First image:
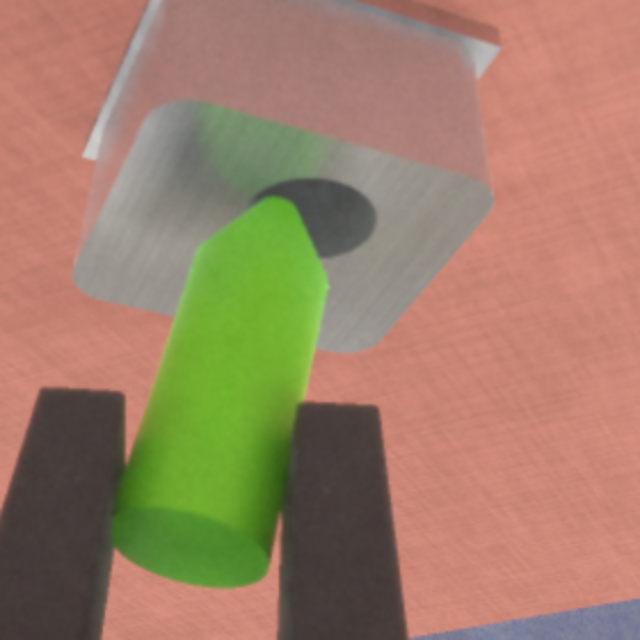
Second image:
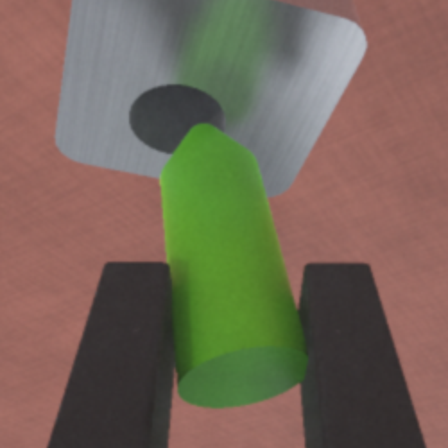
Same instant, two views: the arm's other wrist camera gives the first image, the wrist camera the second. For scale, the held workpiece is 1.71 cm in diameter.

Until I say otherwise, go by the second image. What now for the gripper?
Tilt the held workpiece's rear end 10 degrees left, pivoting on its tip. Move the held workpiece 4.9 mm left and 1.9 mm toward the camera. Then slide it straight in.
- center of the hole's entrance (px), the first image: (310, 220)
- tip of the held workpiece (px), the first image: (277, 210)
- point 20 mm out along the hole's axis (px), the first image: (307, 357)
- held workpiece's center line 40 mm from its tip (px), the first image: (196, 513)
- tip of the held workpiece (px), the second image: (202, 133)
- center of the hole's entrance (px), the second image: (177, 121)
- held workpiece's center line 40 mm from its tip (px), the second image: (240, 350)
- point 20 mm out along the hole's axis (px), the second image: (166, 209)
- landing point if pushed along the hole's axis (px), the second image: (202, 131)
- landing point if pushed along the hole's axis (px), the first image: (277, 206)
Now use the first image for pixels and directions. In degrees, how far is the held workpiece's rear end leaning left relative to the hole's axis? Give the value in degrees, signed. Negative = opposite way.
10
